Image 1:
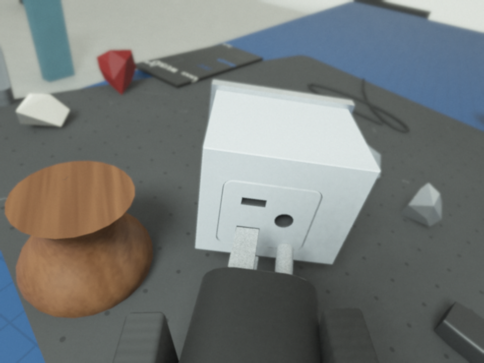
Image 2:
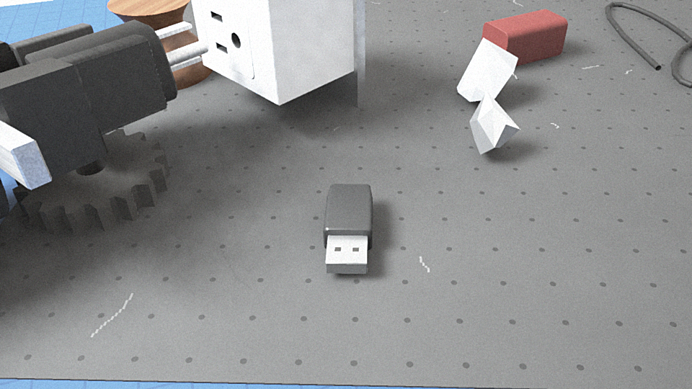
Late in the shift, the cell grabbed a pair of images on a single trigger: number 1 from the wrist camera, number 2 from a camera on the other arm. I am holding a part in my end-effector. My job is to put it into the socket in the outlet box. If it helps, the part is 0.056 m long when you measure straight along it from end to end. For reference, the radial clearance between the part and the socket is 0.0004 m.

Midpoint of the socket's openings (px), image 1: (266, 218)
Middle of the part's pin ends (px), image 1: (265, 244)
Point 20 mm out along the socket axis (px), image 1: (268, 270)
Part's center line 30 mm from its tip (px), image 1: (252, 351)
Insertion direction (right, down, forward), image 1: [0.03, -0.62, 0.78]
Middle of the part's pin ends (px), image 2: (199, 43)
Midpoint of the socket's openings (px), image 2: (226, 36)
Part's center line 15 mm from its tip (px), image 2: (162, 56)
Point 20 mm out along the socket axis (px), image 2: (181, 52)
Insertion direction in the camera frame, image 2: [0.71, -0.44, 0.54]
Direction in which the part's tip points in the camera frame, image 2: [0.79, -0.44, 0.43]
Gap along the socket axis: 11.7 mm
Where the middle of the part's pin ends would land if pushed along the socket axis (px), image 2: (225, 34)
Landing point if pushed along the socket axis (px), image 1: (264, 216)
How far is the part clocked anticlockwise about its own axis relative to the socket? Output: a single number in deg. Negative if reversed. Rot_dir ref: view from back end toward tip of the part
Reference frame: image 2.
9
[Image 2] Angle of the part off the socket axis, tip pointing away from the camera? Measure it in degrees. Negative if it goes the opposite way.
-7
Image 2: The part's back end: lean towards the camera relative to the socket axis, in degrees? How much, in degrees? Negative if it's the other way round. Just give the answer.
-7
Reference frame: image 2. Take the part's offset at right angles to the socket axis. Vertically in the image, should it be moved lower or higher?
Lower
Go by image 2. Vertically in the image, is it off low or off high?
High
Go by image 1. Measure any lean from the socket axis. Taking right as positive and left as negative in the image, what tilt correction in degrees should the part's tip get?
-7°
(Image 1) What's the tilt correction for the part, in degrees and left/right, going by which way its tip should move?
7° left
